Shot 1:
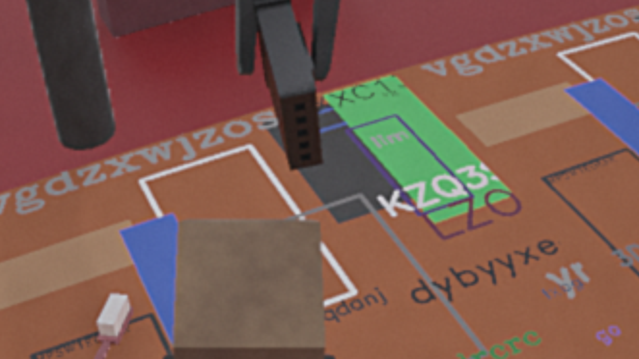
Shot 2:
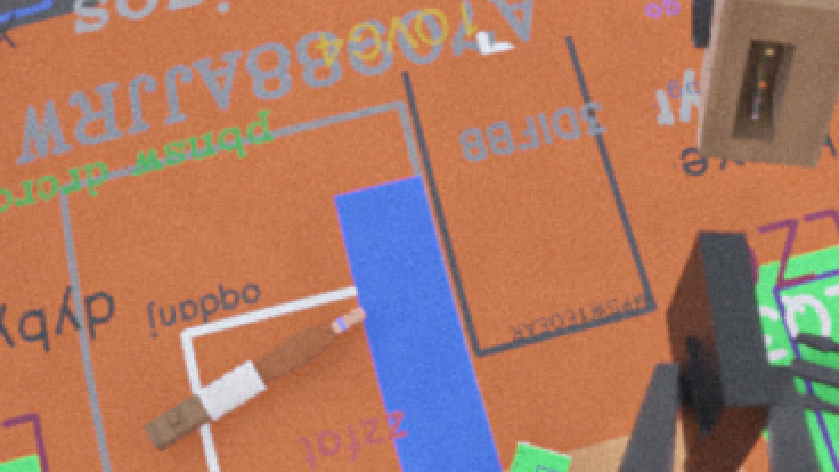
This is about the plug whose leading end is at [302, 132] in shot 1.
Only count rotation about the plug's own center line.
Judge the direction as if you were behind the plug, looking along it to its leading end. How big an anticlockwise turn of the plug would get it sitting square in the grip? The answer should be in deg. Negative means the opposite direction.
14

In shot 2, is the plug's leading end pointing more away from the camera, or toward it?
Away

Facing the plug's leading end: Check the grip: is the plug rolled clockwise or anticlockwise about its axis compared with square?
Anticlockwise
